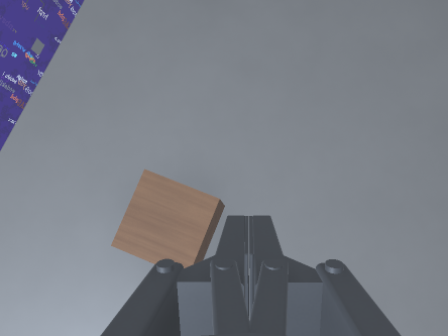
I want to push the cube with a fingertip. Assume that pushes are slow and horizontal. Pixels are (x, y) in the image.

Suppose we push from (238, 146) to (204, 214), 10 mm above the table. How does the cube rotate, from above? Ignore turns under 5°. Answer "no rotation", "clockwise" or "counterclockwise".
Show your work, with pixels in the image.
In the image, it goes mostly down.
The center of mass is at (173, 223). Projected to the push's height, it's at (178, 224).
The push's line passes right of the center of mass.
Pushing down, right of the center of mass, turns it clockwise.
Answer: clockwise
